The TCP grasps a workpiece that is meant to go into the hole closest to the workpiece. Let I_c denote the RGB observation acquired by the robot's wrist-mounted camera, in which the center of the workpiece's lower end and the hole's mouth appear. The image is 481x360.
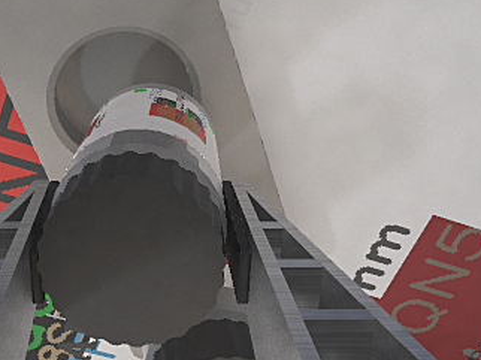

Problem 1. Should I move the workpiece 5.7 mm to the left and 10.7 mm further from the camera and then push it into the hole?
No. That move goes the wrong way. Tilt the workpiece's rear end 7 deg to the right and 9 deg further from the camera, pivoting on its leading end. Shift the workpiece 5.7 mm to the left and 10.7 mm nearer to the camera. Then guide it straight in.
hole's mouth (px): (124, 101)
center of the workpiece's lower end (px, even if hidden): (152, 142)
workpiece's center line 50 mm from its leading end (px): (137, 222)
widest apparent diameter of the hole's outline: 140 px
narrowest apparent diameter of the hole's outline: 129 px
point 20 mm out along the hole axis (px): (128, 132)
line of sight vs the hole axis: 22 deg
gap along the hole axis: 5.6 mm
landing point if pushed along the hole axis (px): (150, 133)
